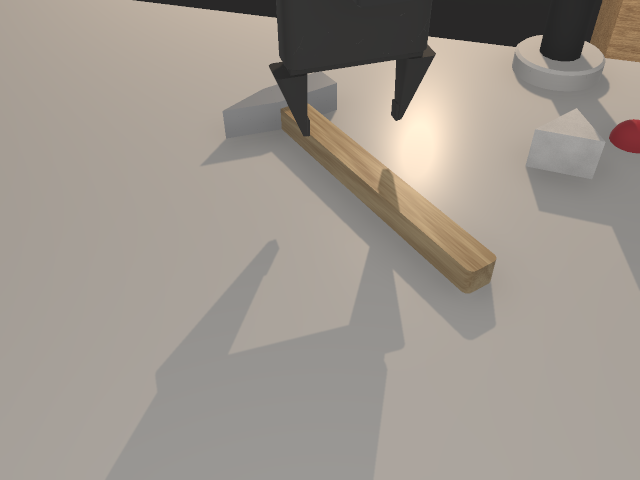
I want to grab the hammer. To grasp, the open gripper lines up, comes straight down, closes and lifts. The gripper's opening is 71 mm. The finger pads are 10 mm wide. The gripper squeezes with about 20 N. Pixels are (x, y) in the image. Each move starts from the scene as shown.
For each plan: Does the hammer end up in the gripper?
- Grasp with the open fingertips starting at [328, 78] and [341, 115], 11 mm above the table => No.
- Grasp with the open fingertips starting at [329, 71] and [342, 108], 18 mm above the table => No.
